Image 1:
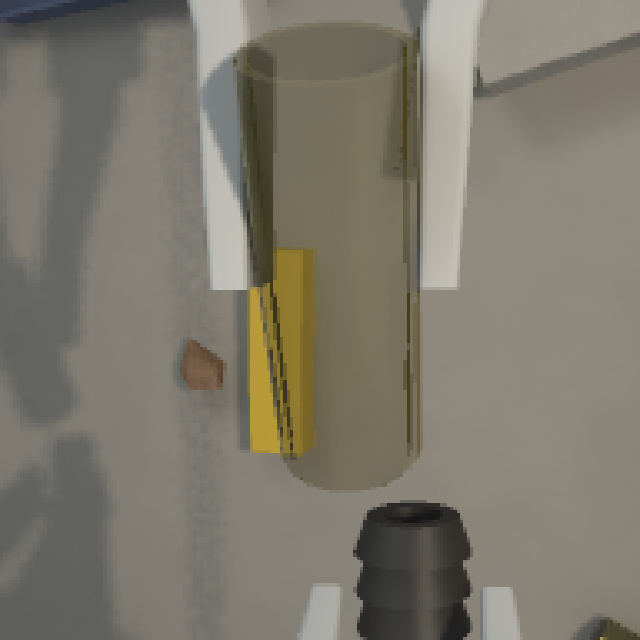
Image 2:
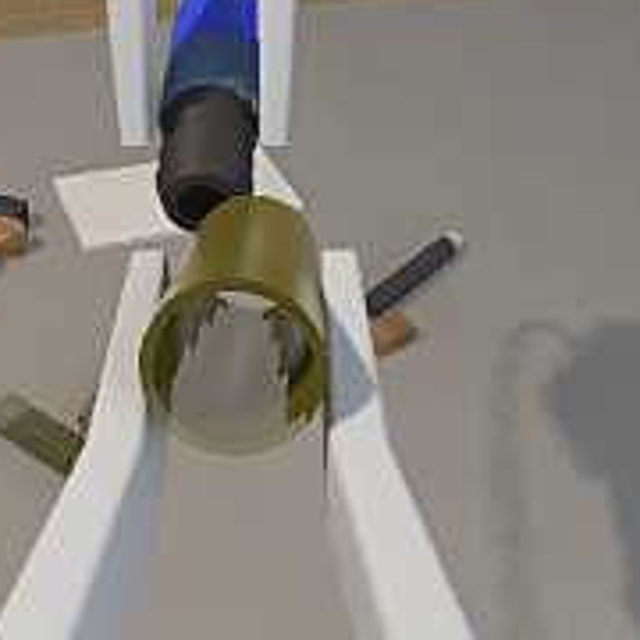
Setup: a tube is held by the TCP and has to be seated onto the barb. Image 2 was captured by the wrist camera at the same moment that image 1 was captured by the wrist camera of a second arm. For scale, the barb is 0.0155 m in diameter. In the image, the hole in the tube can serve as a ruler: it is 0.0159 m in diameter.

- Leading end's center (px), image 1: (351, 442)
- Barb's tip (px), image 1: (412, 514)
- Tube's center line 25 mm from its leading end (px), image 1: (339, 281)
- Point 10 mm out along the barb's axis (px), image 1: (412, 438)
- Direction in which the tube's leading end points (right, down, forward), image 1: [-0.03, 0.74, 0.67]
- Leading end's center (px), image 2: (254, 256)
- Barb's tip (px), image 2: (202, 204)
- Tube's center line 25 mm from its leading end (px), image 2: (246, 299)
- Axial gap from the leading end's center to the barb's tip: 8.9 mm
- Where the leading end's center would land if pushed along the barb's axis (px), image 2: (256, 217)
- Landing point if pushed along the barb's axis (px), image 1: (352, 508)
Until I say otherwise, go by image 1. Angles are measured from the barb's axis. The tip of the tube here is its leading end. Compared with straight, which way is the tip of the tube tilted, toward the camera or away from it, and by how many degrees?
Away from the camera, 30.9°
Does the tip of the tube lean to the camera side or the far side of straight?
It leans to the far side, by 30.9°.
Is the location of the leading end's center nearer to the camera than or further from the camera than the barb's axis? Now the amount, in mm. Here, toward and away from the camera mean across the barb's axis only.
Further, 3.1 mm
